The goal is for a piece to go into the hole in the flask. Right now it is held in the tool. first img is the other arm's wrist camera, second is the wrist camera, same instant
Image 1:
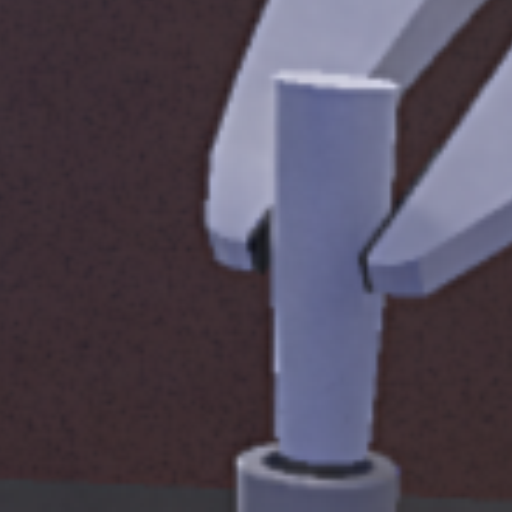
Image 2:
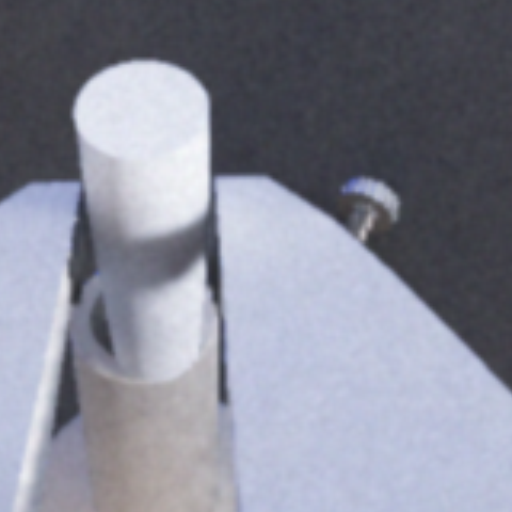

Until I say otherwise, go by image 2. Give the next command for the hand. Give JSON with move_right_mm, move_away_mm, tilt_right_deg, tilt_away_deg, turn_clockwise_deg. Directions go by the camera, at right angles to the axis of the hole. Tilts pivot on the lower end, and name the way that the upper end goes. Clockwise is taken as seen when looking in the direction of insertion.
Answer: {"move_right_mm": -1.5, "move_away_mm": 4.3, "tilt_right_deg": 0, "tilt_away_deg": -1, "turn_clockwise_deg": 0}
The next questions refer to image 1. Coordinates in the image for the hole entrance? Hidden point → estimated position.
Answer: (318, 462)
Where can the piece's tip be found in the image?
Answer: (323, 451)
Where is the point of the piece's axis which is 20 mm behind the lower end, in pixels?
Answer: (328, 284)
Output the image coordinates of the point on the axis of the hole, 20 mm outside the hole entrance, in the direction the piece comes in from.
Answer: (324, 293)
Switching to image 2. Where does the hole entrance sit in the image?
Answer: (142, 316)
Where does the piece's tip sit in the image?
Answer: (156, 344)
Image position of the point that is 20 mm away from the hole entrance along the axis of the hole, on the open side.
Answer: (135, 218)
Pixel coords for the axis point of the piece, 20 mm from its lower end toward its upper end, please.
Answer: (150, 244)
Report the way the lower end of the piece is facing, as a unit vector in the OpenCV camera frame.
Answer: [0.02, 0.75, 0.66]
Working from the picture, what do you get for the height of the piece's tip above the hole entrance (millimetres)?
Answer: 0.2
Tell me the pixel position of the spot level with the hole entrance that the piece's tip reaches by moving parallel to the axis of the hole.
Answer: (156, 345)
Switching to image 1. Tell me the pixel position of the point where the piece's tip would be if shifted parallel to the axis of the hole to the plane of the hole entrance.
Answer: (323, 453)
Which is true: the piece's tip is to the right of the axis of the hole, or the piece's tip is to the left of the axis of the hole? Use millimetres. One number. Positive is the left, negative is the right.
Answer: -0.5
